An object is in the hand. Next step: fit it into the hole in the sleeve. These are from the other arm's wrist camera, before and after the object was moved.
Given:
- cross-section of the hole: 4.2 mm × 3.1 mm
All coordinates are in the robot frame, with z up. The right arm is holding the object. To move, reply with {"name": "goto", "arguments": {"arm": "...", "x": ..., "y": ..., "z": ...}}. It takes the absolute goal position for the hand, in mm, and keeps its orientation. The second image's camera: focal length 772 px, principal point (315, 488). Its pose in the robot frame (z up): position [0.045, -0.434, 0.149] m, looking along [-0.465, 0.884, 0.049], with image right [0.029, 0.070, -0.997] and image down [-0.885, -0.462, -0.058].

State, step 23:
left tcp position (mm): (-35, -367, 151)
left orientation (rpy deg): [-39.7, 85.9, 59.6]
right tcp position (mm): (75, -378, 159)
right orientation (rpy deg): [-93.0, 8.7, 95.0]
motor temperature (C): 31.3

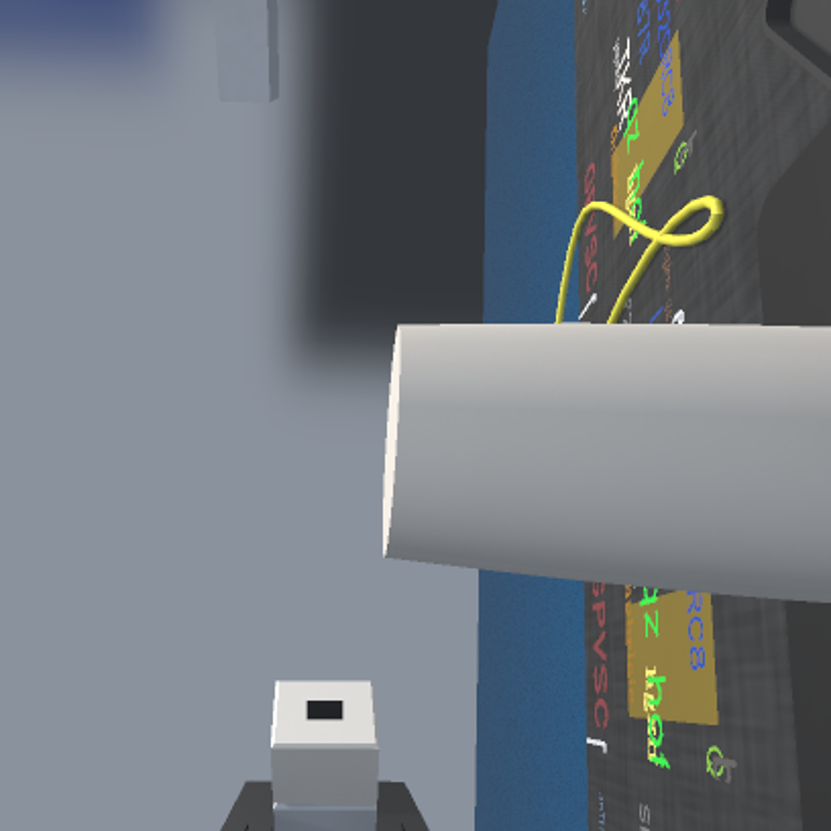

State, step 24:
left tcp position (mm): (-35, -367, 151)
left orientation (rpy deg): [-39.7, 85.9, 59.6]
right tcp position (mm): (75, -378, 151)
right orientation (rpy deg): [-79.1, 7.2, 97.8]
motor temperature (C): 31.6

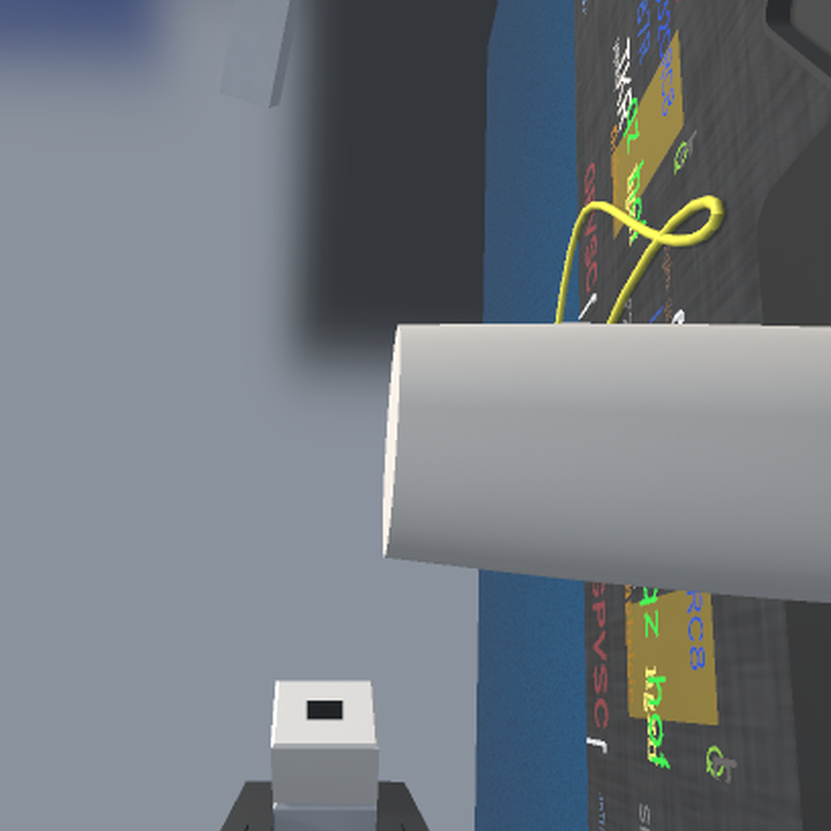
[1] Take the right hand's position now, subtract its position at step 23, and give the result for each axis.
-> (0, 0, -8)
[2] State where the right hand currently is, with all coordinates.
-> (75, -378, 151)
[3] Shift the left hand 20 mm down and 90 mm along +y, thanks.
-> {"name": "goto", "arguments": {"arm": "left", "x": -35, "y": -277, "z": 131}}
